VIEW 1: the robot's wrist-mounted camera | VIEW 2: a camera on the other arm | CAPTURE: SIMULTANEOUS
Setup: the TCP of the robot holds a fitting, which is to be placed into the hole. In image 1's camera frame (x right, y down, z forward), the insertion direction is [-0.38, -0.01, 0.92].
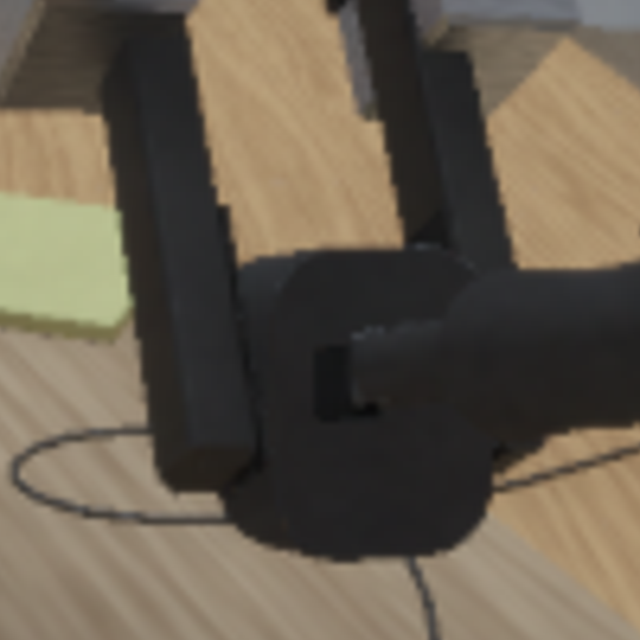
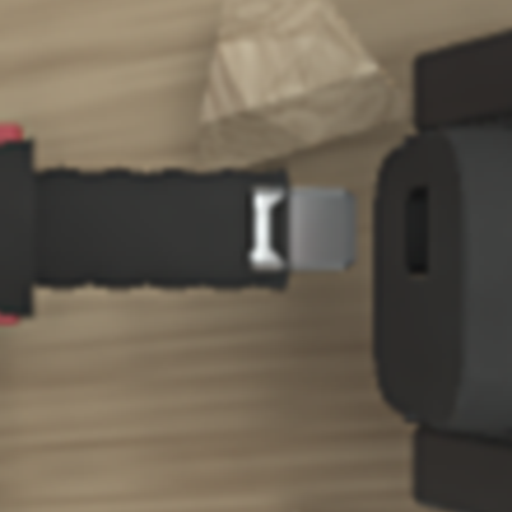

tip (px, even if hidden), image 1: [376, 368]
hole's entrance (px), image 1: [348, 383]
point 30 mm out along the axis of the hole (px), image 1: [502, 386]
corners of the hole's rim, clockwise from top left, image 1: [314, 347], [380, 345], [382, 418], [315, 421]
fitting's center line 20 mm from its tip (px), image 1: [479, 359]
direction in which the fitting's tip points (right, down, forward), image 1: [-0.38, 0.03, 0.93]
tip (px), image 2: [348, 230]
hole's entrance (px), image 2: [417, 231]
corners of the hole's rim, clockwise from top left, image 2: [406, 191], [428, 185], [428, 273], [406, 274]
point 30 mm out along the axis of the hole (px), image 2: [68, 230]
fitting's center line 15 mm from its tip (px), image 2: [172, 229]
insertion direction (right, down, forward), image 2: [1.00, 0.00, 0.04]
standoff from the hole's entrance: 6.3 mm
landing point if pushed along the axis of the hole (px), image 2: [421, 230]
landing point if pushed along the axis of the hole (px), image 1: [348, 368]
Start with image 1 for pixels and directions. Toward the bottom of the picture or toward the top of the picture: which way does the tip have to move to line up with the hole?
down
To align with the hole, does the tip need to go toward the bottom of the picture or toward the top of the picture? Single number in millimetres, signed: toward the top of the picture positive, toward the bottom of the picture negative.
-1.5
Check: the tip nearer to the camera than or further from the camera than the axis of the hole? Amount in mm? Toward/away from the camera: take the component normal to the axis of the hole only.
0.1 mm nearer
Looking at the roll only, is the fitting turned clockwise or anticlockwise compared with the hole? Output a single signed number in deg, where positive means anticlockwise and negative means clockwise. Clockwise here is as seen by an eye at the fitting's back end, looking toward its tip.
0
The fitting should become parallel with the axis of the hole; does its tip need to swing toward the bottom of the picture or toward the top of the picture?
up
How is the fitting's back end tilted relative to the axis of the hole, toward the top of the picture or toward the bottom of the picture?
up
